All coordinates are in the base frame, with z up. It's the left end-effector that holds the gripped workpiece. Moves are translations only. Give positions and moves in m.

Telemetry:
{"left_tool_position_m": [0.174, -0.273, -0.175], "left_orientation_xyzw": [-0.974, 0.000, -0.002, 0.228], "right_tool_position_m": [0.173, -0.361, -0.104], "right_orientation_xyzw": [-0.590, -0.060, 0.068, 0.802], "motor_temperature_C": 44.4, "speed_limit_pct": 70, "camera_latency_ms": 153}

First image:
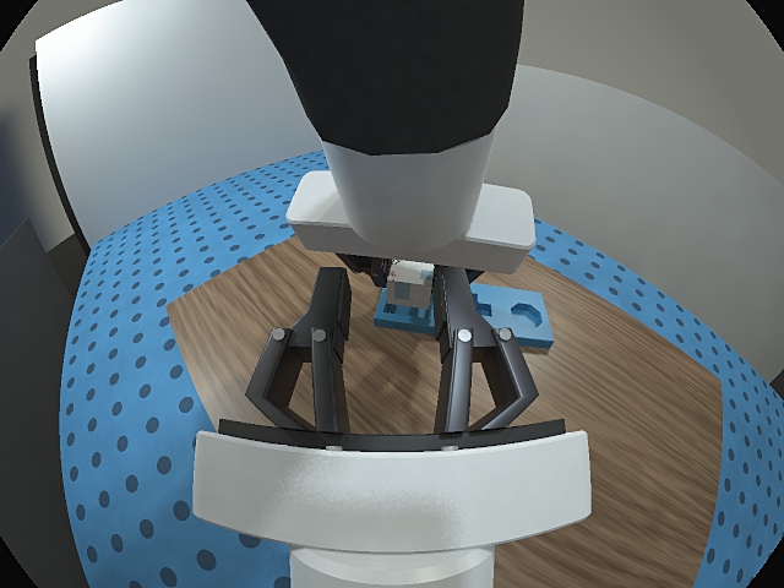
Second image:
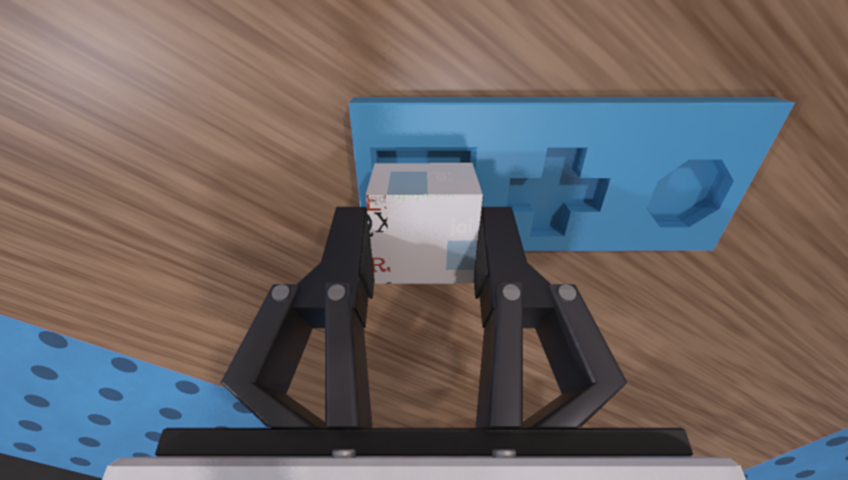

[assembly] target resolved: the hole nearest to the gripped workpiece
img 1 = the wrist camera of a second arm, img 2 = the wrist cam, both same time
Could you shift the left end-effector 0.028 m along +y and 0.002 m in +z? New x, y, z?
[0.174, -0.245, -0.173]
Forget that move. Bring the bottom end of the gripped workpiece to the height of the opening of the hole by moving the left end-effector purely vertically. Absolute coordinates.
[0.174, -0.273, -0.183]
